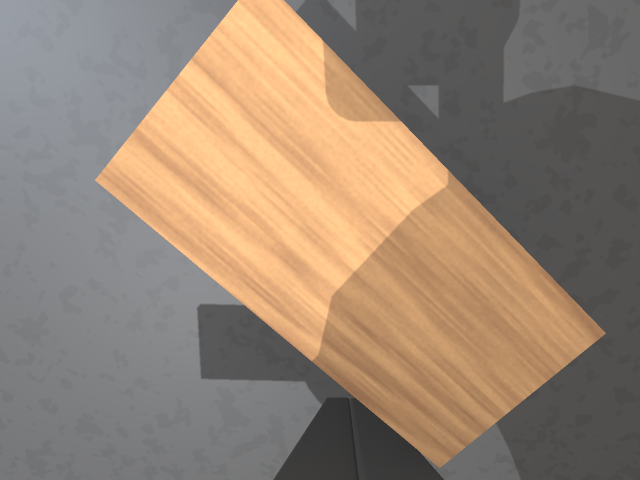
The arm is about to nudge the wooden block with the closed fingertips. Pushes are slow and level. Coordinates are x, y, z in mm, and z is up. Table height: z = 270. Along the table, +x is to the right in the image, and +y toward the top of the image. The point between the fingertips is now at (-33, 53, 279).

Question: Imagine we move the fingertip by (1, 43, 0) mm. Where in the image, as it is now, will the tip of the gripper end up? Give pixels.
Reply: (357, 260)

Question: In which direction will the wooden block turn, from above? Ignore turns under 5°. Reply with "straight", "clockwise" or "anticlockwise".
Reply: anticlockwise
